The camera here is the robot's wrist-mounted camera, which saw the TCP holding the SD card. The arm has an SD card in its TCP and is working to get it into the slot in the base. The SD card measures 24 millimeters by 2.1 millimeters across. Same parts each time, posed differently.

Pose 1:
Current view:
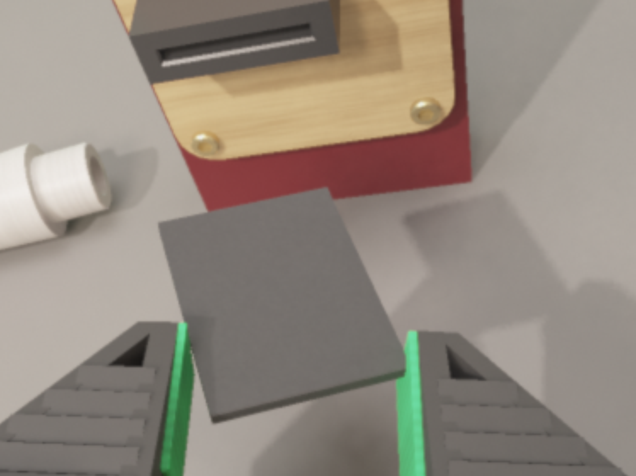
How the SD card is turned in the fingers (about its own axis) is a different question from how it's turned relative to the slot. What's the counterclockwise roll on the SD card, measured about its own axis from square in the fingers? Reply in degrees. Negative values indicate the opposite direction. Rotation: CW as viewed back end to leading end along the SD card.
+0.8

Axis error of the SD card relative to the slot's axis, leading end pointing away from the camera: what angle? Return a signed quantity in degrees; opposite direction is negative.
+7.0
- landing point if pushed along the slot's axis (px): (256, 61)

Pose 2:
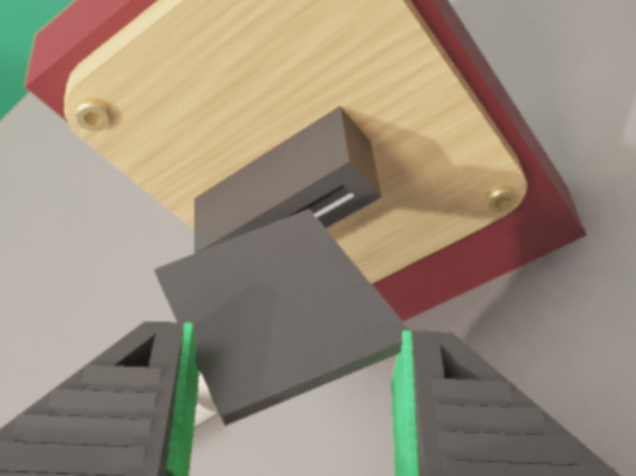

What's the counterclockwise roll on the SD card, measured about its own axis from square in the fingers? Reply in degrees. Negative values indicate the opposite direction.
+12.8

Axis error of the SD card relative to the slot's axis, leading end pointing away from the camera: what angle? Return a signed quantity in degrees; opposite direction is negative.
+14.1
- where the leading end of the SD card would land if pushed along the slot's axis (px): (231, 176)

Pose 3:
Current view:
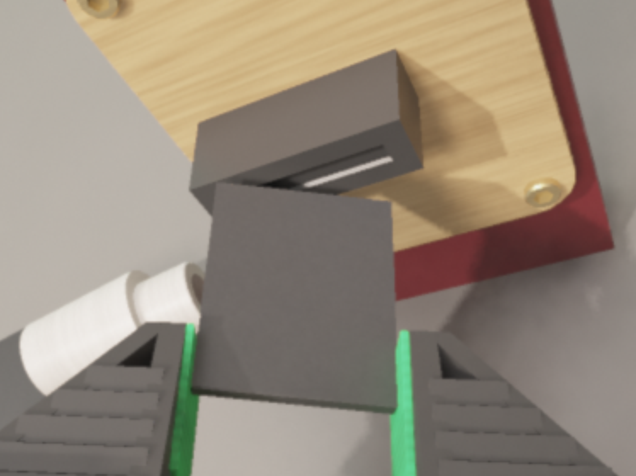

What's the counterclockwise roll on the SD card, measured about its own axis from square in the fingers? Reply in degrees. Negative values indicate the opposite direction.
-6.0

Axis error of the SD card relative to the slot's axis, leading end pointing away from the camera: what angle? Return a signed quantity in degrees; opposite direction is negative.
+0.7
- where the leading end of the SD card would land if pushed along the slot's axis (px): (304, 180)

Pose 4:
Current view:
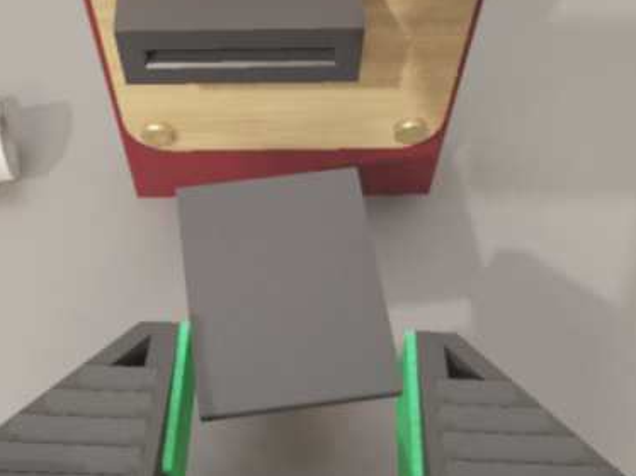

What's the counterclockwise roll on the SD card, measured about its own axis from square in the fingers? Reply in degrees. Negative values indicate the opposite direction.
-0.3

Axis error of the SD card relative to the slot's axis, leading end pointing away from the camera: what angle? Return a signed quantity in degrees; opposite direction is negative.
-0.3
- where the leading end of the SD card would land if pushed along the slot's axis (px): (266, 103)

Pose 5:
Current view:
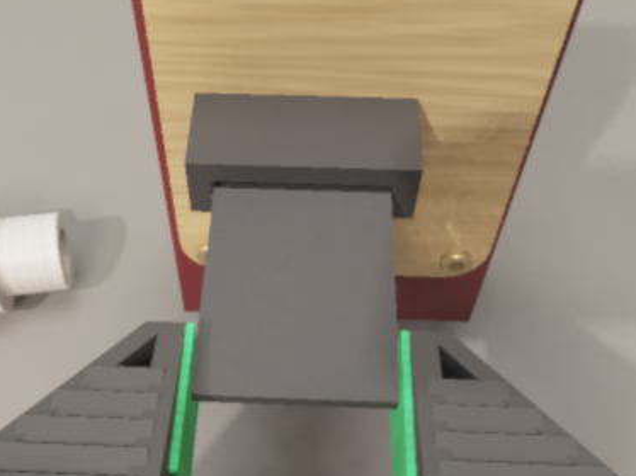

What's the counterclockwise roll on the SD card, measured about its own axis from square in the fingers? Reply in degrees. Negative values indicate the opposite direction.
0.0

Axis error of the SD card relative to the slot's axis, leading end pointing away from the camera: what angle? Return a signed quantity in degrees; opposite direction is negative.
0.0
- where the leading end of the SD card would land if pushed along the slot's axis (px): (302, 191)

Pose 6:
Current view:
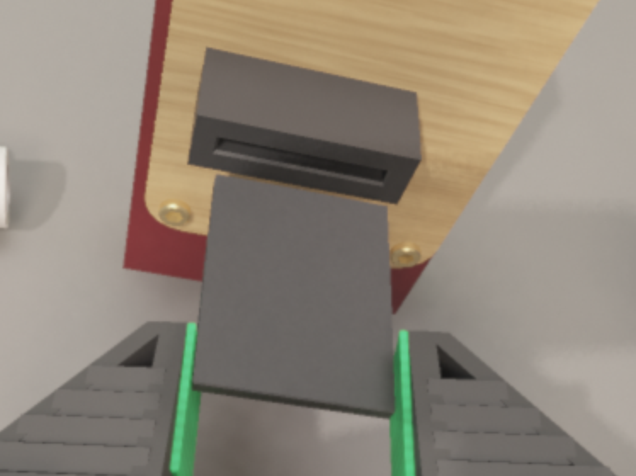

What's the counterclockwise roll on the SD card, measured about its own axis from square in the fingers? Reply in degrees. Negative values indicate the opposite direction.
-13.2

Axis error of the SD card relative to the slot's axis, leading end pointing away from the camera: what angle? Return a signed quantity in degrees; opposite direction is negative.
-0.1
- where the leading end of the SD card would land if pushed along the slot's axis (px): (302, 162)

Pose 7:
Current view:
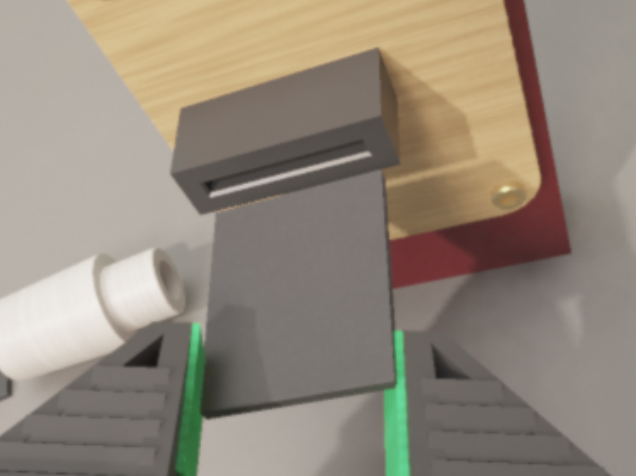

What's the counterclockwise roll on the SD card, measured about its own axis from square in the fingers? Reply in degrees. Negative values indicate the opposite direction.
+21.8

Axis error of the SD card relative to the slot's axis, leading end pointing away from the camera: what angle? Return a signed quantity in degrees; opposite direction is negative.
+0.6
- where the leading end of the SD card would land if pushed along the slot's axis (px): (299, 163)

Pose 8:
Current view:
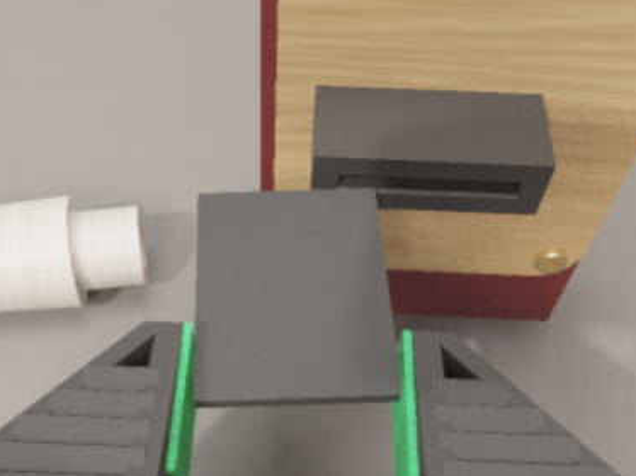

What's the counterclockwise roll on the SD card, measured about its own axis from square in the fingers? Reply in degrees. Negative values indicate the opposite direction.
0.0
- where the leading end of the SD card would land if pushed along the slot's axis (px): (286, 188)
